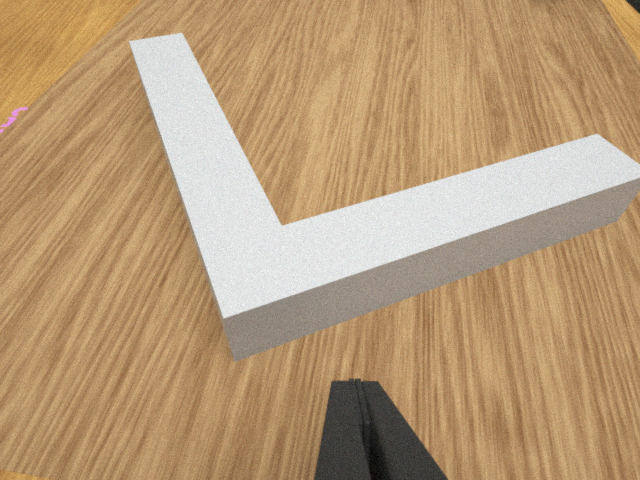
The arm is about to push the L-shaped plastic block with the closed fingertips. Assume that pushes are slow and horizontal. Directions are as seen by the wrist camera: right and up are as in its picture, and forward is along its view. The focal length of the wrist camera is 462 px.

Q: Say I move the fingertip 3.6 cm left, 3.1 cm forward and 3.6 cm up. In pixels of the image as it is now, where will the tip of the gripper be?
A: (239, 258)

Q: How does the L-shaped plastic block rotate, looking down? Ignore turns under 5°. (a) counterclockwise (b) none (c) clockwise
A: c
